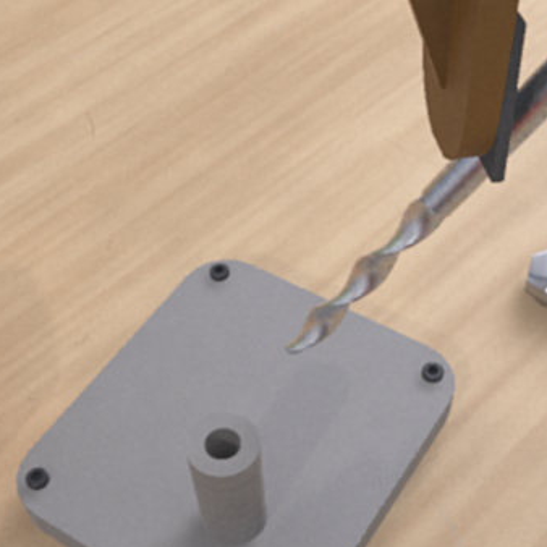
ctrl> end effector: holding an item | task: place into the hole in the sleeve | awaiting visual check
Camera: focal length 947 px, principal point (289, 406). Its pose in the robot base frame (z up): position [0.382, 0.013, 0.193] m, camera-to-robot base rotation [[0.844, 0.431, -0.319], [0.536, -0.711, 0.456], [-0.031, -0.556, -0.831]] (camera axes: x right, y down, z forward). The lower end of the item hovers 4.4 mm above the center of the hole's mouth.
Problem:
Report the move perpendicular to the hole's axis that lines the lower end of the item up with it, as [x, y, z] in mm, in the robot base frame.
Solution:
[-1.6, -18.0, 0.0]
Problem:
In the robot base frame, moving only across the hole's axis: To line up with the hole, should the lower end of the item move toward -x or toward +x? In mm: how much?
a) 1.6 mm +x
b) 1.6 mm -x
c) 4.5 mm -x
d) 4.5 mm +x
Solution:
b
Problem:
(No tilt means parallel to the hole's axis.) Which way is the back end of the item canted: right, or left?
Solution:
It's canted right.
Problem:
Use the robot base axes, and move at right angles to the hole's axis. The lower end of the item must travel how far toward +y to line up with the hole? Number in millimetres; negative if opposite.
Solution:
-18.0
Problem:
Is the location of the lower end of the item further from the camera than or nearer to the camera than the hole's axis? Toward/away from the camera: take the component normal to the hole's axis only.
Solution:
Further
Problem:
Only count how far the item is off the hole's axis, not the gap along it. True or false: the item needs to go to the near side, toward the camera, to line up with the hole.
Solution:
True
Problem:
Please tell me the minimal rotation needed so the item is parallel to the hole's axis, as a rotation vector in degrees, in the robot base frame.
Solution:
[18, -27, 0]
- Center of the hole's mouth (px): (222, 443)
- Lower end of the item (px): (296, 347)
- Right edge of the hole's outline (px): (241, 441)
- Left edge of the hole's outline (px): (204, 445)
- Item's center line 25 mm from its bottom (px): (393, 247)
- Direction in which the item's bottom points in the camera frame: [-0.51, 0.49, 0.70]
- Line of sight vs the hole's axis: 32°
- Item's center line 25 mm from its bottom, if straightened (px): (291, 230)
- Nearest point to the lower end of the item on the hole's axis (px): (219, 427)
